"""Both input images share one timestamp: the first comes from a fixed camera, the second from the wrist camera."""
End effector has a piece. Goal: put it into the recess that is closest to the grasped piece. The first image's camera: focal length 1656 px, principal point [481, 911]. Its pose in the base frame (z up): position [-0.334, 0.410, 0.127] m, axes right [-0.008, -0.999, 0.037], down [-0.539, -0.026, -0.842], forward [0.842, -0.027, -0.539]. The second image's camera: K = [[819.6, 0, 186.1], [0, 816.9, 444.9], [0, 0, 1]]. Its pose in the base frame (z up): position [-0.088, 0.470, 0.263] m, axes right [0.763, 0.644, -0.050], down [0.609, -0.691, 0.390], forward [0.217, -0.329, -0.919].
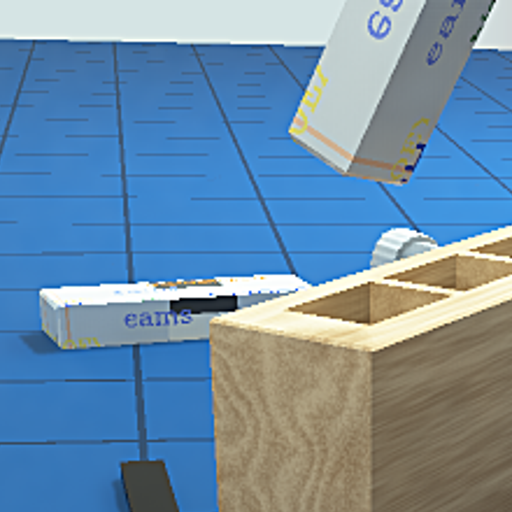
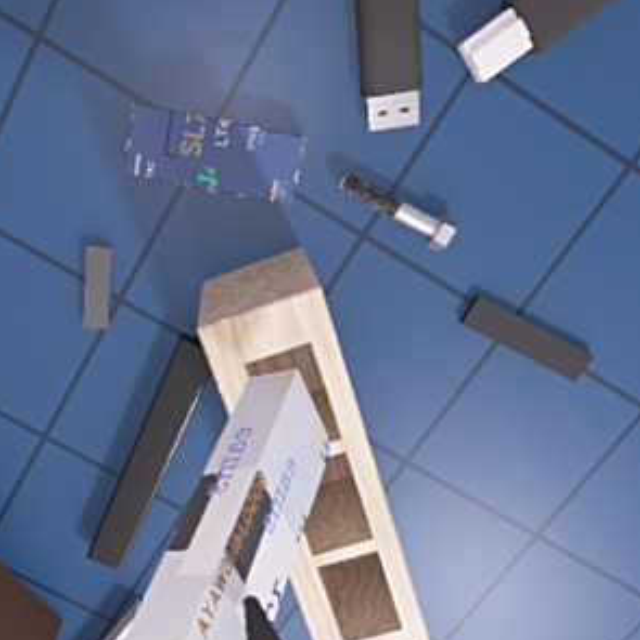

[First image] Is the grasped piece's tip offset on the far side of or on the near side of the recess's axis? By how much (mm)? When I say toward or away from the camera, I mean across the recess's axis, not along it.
Near side, 6 mm
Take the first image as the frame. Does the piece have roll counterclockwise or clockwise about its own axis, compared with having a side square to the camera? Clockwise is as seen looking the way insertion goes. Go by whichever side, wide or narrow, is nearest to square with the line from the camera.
Clockwise
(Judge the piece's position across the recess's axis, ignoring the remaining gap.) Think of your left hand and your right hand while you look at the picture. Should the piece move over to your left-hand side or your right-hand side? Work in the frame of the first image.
It should move over to the right-hand side.
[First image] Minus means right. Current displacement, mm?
4 mm
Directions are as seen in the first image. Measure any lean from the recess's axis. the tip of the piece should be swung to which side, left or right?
right
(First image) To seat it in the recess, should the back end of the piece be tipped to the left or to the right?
left
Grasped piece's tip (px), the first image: [347, 163]
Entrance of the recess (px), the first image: [370, 302]
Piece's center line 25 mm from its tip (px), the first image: [416, 14]
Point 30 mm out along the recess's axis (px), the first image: [370, 116]
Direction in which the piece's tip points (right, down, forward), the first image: [-0.48, 0.74, 0.47]
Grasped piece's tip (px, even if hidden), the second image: [291, 409]
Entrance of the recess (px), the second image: [293, 402]
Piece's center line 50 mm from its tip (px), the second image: [226, 571]
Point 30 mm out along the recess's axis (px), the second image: [303, 446]
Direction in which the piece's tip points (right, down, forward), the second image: [0.34, -0.65, 0.68]
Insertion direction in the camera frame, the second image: [0.05, -0.39, 0.92]
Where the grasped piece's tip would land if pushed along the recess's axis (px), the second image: [285, 377]
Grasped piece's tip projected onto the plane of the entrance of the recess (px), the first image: [348, 309]
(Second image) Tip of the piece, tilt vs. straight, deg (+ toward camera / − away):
16°
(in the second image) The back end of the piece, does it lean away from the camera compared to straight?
Yes
